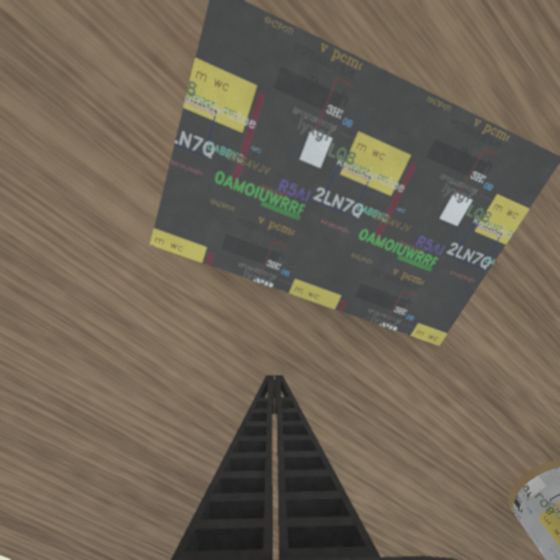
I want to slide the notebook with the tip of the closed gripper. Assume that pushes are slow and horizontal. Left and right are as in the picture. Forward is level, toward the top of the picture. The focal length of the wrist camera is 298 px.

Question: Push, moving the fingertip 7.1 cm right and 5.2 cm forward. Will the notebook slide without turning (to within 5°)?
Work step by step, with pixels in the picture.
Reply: The push goes from [274, 379] to [412, 293].
In the picture, it goes mostly right.
The center of mass is at [345, 201].
The push's line passes below the center of mass.
Pushing right, below the center of mass, turns it counterclockwise.
Answer: No.

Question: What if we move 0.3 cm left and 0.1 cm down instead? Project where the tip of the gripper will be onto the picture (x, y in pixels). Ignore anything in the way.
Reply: [268, 377]

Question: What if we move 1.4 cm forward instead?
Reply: [274, 358]

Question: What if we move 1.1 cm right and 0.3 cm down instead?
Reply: [293, 375]

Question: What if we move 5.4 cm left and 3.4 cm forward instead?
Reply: [172, 328]
